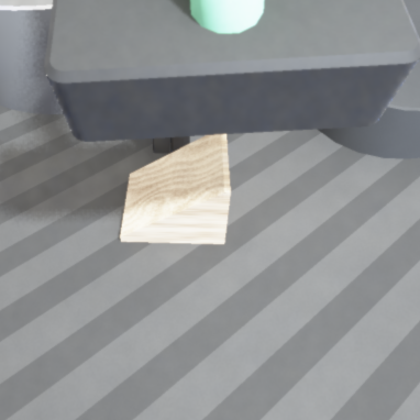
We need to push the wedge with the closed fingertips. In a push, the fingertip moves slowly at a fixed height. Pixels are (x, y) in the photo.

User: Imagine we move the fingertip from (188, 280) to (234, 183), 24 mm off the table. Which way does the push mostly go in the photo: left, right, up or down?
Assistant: up

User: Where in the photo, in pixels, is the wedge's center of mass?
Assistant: (187, 192)

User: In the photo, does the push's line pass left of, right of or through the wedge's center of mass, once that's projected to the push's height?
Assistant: Right of it

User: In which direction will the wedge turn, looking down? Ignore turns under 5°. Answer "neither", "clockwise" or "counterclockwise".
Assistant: counterclockwise
